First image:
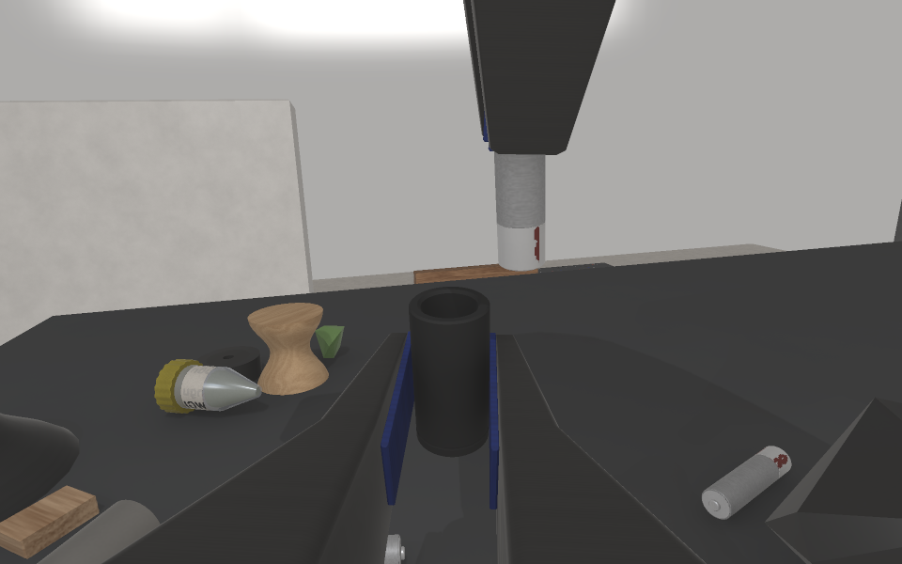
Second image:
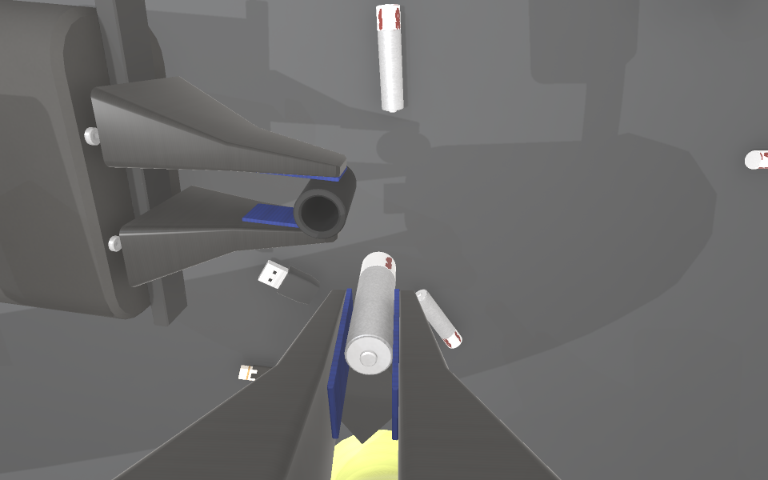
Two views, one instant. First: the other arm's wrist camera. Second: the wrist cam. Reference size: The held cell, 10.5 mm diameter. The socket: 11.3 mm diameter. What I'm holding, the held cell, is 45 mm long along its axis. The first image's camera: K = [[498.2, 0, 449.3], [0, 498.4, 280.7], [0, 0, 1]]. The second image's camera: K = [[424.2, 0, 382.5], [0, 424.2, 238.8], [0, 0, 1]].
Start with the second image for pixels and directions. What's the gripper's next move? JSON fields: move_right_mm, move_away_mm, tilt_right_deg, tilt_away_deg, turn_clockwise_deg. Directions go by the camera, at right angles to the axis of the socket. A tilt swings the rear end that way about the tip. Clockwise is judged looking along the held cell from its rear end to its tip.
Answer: {"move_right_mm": -21.2, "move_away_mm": -11.5, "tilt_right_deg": 1, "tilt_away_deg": 3, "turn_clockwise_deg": 0}

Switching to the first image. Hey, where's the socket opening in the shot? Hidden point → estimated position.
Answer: (449, 302)

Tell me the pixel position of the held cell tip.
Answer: (521, 262)

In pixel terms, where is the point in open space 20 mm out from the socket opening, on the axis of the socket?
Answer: (446, 202)

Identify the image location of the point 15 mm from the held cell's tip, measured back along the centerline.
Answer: (520, 198)

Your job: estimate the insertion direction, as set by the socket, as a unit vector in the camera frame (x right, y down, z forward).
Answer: [0.02, 0.91, 0.41]

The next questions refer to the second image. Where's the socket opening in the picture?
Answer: (319, 215)

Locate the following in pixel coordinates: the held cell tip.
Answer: (378, 266)

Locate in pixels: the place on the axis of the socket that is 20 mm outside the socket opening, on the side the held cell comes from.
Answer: (305, 244)

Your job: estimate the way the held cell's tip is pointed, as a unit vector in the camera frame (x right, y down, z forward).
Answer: [0.04, -0.37, 0.93]

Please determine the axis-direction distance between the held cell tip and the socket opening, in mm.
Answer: 1 mm

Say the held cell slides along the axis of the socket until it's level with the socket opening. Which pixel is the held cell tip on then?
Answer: (379, 265)

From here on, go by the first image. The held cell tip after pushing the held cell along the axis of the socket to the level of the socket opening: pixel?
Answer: (521, 266)
